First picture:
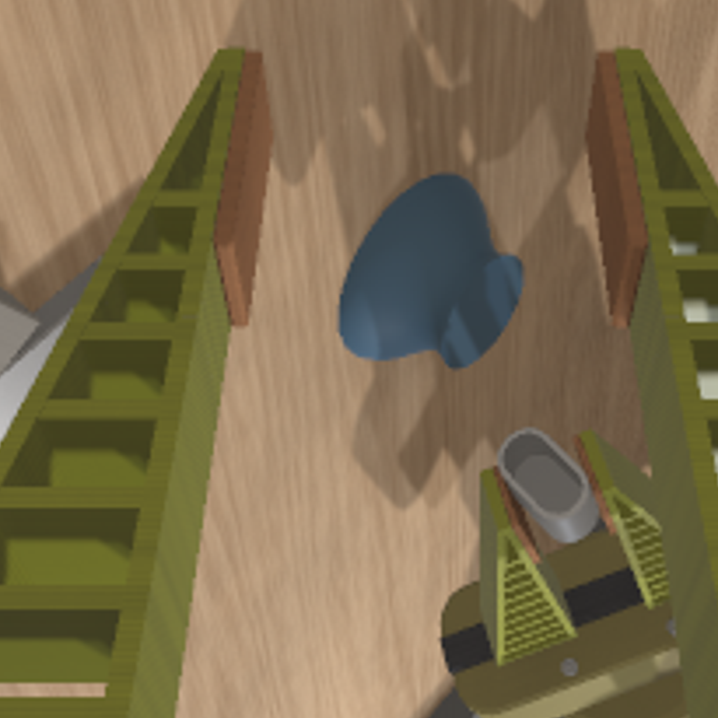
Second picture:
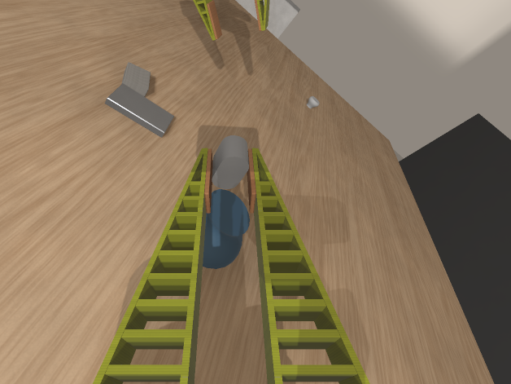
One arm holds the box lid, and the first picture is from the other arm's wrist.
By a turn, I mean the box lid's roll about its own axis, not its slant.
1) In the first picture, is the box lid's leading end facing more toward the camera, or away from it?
Toward
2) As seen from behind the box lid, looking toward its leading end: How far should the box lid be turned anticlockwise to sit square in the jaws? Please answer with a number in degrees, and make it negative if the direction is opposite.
23.5
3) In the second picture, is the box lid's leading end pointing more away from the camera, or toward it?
Away
